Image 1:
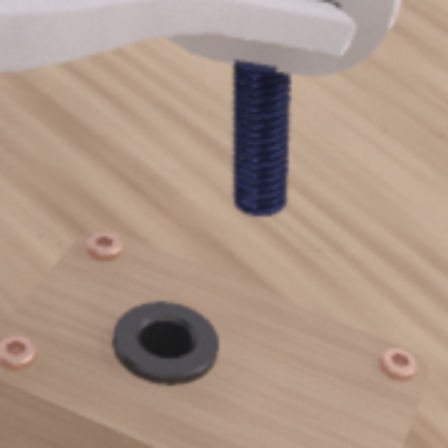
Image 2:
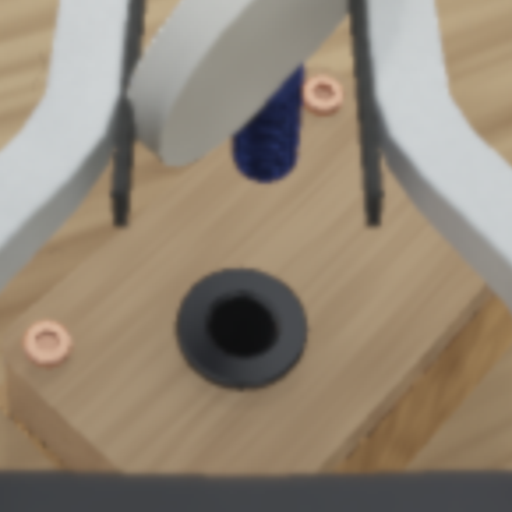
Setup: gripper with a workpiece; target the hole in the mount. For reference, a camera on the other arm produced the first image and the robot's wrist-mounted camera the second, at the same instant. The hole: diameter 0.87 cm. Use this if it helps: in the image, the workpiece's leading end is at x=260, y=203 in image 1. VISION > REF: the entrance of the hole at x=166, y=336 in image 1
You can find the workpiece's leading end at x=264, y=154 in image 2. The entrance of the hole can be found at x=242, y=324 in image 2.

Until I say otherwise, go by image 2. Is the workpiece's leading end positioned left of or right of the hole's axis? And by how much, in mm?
3 mm left
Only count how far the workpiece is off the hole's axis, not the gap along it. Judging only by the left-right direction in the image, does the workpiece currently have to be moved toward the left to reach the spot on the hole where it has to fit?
No
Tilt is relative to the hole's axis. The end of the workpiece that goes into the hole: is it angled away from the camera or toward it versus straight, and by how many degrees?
Away from the camera, 9°
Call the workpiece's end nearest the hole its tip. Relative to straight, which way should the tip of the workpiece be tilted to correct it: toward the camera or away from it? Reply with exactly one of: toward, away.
toward
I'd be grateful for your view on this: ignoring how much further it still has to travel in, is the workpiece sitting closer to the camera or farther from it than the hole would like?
farther
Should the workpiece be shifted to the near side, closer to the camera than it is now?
Yes
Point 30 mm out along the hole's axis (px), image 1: x=192, y=184
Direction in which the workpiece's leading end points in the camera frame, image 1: [0.05, 0.69, 0.72]
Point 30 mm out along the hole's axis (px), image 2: x=271, y=220
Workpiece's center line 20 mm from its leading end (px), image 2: x=267, y=81
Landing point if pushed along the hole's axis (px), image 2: x=242, y=248
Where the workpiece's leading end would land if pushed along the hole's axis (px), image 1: x=231, y=327
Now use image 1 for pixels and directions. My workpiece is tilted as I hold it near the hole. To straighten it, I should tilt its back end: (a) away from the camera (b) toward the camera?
b
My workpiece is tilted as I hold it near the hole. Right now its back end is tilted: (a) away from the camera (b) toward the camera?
a
